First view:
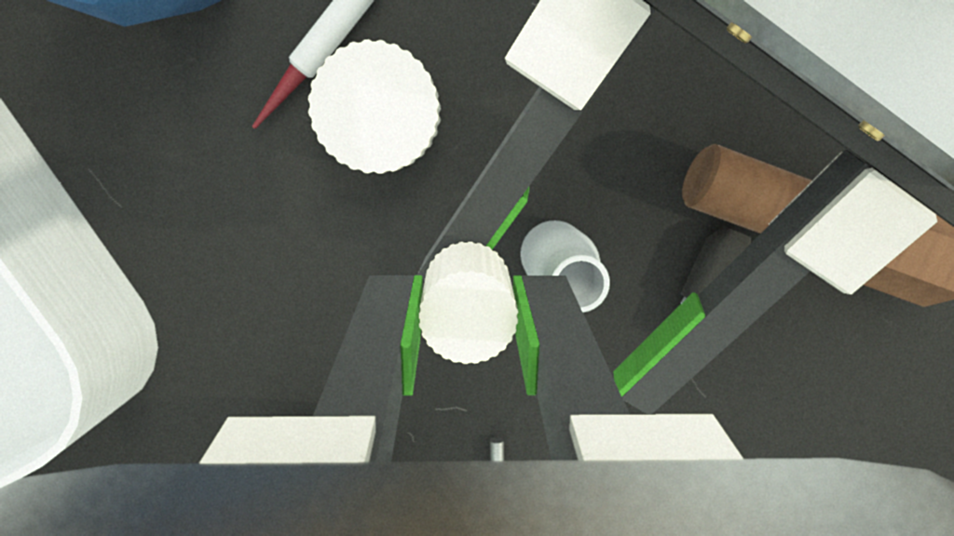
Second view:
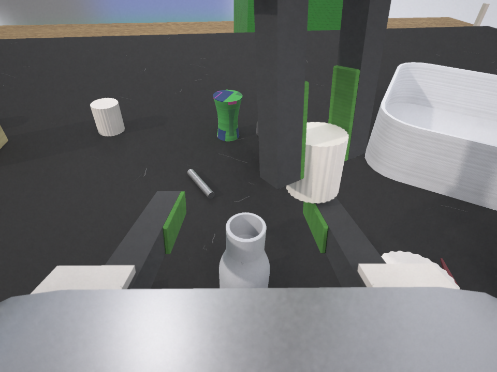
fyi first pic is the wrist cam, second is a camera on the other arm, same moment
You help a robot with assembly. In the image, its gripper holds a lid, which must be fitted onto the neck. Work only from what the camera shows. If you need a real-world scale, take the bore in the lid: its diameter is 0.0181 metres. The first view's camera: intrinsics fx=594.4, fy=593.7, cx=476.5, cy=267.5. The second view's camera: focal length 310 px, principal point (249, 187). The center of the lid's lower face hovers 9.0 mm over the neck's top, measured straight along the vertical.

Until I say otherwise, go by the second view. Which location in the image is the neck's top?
(246, 226)
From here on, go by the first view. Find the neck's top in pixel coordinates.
(580, 284)
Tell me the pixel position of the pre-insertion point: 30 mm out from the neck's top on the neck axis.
(605, 313)
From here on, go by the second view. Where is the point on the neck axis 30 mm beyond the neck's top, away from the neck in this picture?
(248, 167)
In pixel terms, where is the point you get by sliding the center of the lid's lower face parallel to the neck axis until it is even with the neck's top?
(308, 202)
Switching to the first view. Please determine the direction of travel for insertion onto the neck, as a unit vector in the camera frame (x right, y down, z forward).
[-0.03, -0.20, 0.98]
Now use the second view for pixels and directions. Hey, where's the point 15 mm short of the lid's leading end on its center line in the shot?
(315, 157)
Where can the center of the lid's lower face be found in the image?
(312, 187)
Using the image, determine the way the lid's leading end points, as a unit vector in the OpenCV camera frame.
[0.01, 0.82, 0.57]
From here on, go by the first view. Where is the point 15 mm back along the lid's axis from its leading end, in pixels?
(468, 301)
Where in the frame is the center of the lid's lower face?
(467, 282)
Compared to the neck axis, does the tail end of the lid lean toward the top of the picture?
no
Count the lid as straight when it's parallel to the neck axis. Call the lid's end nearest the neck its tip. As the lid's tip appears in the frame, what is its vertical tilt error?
Tip tilted up
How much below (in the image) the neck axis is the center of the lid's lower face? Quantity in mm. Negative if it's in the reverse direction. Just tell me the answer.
-3
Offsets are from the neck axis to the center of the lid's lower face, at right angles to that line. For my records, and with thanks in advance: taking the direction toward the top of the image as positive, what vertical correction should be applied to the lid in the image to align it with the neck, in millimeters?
-3 mm
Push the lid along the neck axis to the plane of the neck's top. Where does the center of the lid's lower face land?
(467, 275)
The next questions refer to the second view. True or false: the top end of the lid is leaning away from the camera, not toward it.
True
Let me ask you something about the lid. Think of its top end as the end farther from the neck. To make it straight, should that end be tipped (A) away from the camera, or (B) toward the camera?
B
